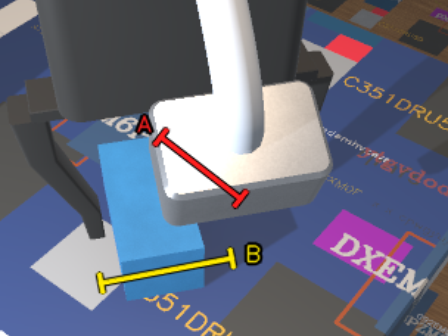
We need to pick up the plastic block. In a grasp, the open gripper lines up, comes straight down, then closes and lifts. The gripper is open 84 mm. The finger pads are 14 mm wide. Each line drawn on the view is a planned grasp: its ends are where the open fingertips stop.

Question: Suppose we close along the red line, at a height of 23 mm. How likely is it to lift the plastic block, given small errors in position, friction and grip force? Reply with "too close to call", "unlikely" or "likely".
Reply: unlikely
